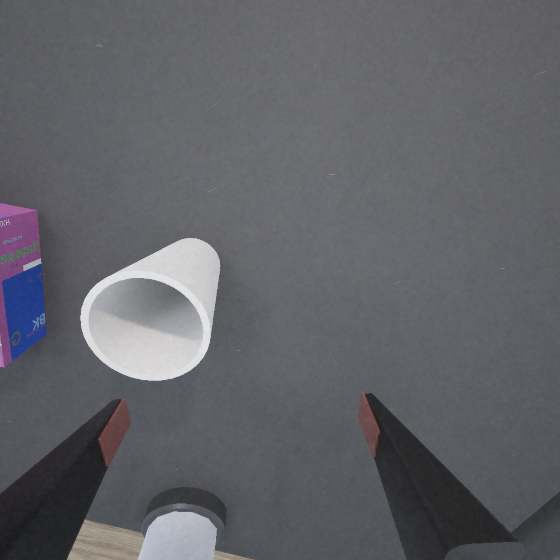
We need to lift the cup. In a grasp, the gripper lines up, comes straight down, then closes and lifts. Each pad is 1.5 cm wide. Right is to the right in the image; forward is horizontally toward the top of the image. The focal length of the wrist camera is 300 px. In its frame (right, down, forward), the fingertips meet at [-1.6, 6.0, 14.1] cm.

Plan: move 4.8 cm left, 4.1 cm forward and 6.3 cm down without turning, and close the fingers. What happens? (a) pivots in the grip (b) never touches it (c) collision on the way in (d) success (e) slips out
d
